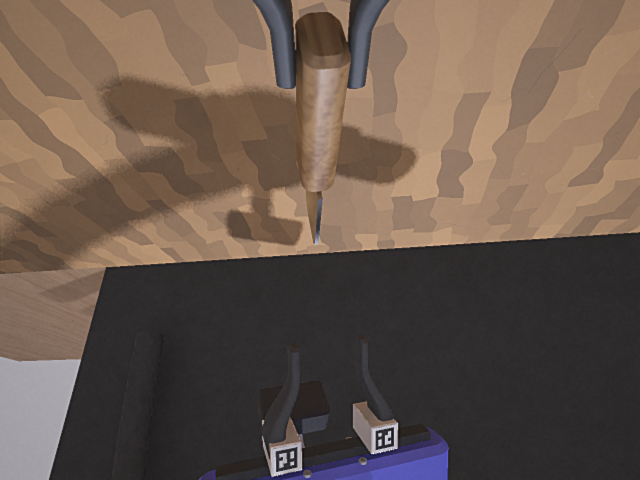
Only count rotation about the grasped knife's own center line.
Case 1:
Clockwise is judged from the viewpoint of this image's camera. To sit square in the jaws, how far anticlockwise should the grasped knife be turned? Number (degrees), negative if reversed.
-10

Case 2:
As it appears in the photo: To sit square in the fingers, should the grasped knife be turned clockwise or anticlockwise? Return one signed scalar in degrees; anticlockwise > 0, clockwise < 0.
-10
